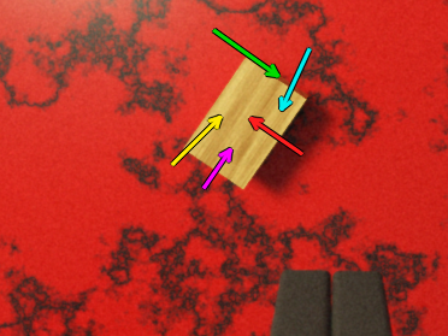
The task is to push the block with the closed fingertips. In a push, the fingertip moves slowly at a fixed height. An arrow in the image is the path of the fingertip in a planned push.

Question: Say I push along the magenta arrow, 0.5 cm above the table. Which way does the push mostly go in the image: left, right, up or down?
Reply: up

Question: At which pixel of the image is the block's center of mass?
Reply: [248, 121]

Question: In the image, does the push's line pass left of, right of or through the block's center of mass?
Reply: Through it

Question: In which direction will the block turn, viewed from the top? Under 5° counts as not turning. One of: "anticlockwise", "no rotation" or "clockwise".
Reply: no rotation
